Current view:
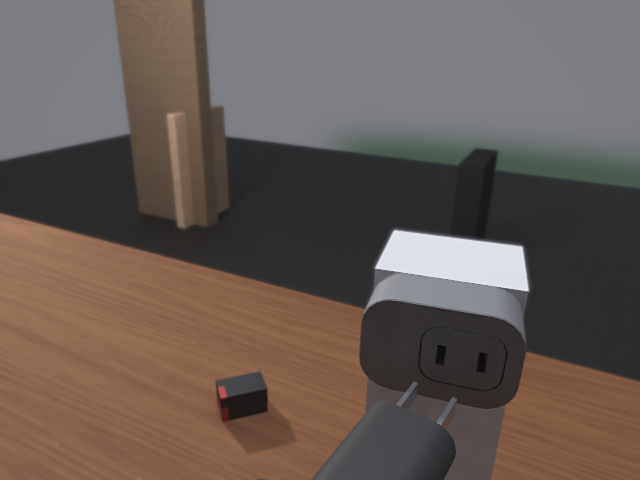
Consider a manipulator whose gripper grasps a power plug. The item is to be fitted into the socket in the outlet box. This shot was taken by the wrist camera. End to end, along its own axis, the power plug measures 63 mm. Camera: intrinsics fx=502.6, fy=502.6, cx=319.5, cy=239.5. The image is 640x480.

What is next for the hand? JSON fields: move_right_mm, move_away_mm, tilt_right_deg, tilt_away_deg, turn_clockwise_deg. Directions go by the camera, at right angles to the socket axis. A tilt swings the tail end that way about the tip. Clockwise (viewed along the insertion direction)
{"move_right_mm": 6.5, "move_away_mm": -10.0, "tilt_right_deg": 16, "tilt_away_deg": -1, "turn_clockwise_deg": 0}

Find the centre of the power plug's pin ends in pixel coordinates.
[434, 397]

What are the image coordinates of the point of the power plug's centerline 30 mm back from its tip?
[391, 461]

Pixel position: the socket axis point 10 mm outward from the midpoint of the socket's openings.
[459, 378]

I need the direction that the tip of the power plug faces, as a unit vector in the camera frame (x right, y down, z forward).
[0.56, -0.33, 0.76]

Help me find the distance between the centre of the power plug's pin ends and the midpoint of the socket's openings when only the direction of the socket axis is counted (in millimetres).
8.4 mm

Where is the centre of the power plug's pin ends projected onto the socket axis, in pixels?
[459, 375]

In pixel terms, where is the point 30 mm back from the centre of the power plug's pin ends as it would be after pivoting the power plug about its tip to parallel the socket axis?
[422, 470]

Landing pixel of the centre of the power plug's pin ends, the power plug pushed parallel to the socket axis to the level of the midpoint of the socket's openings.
[437, 381]
